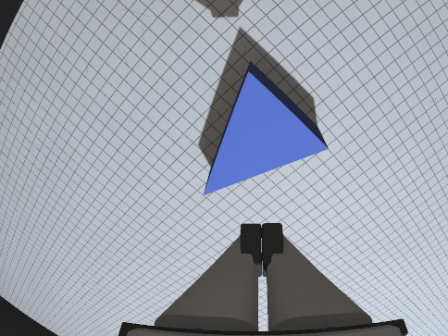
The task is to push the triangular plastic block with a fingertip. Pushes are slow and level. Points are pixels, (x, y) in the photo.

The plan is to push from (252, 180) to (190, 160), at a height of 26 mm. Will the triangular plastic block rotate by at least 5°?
Yes
